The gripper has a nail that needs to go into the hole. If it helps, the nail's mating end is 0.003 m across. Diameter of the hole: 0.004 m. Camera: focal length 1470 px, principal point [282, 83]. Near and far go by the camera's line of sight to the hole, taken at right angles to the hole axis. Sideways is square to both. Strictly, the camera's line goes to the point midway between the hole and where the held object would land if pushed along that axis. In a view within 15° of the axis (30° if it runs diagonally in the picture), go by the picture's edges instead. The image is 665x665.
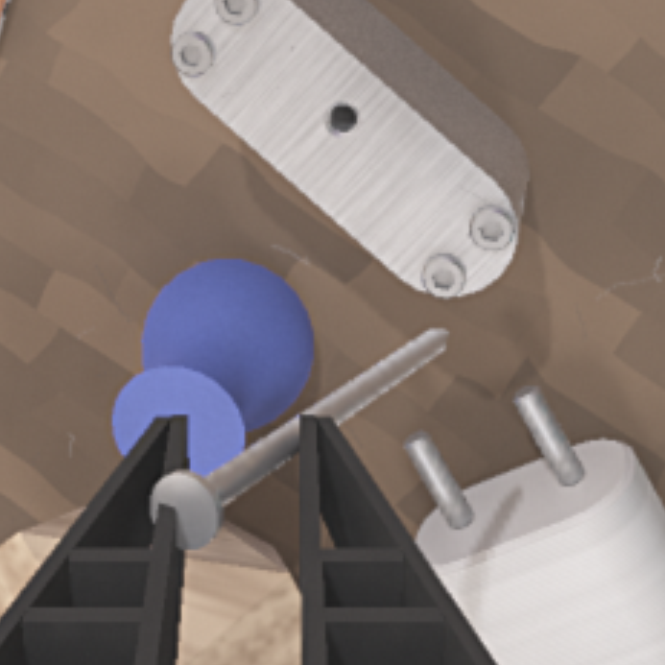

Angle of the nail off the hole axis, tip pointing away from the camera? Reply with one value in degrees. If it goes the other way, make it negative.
2.3
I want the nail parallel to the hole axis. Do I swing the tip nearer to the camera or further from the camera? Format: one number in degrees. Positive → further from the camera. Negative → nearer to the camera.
-2.3
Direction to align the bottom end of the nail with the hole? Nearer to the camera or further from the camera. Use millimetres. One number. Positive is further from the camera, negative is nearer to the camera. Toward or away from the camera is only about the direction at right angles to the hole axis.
-11.9
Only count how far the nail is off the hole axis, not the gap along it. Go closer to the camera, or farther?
Closer.
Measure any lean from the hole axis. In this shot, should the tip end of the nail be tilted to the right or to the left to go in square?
It should be tilted to the left.
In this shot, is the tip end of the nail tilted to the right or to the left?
It's tilted to the right.
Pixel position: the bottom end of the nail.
[447, 332]
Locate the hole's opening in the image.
[342, 119]
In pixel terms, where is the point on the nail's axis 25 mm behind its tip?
[364, 388]
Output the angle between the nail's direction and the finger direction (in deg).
30.7
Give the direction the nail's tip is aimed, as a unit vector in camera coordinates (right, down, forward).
[0.45, -0.09, 0.89]
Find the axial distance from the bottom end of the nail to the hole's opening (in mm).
24.0
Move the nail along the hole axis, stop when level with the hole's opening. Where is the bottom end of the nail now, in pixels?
[466, 261]
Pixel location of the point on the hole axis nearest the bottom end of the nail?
[307, 173]
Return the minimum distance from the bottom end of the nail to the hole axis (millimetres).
25.9
